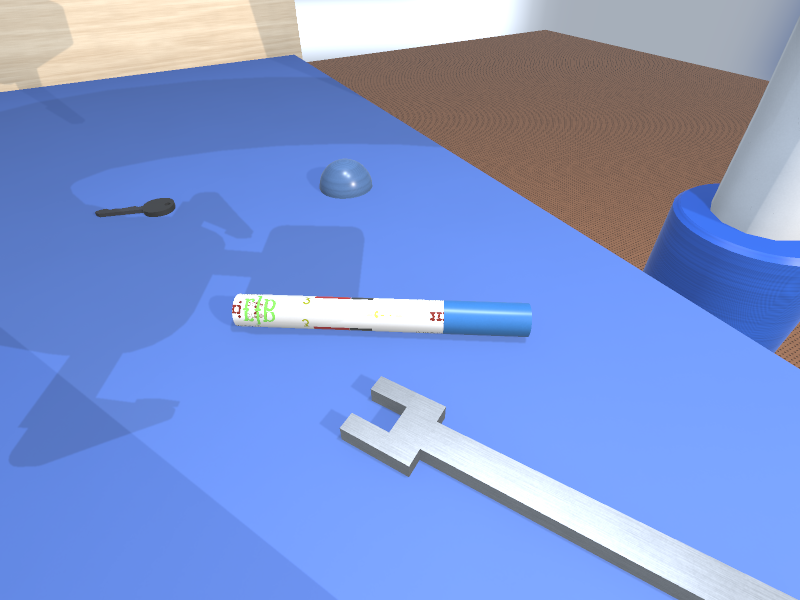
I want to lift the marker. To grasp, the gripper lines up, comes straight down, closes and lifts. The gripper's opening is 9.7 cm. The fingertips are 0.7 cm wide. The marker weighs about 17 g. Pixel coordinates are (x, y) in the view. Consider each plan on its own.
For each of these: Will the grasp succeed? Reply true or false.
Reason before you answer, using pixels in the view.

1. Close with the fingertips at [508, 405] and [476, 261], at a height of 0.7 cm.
Way in: clear.
The fingers overlap it by 0.9 cm from their tips.
Width at the pads: 1.6 cm
Once gripped, the pads press on it head-on.
Weight: about 17 g
Center of mass: [381, 314], 5.2 cm horizontally from the middle of where it's gripped
The pads can hold that.
Answer: true

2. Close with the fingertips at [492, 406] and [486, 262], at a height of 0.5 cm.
Way in: clear.
The fingers overlap it by 1.1 cm from their tips.
Width at the pads: 1.5 cm
Once gripped, the pads press on it head-on.
Weight: about 17 g
Center of mass: [381, 314], 5.2 cm horizontally from the middle of where it's gripped
The pads can hold that.
Answer: true

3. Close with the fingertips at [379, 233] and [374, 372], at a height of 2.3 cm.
Way in: clear.
Between the pads: nothing. They close 0.7 cm short of it.
Answer: false

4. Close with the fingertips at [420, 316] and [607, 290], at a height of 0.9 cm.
Way in: a finger hits the marker at [416, 304].
Answer: false

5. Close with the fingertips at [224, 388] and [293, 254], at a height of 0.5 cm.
Way in: clear.
The fingers overlap it by 1.1 cm from their tips.
Width at the pads: 1.5 cm
Once gripped, the pads press on it head-on.
Weight: about 17 g
Center of mass: [381, 314], 5.9 cm horizontally from the middle of where it's gripped
The pads can hold that.
Answer: true
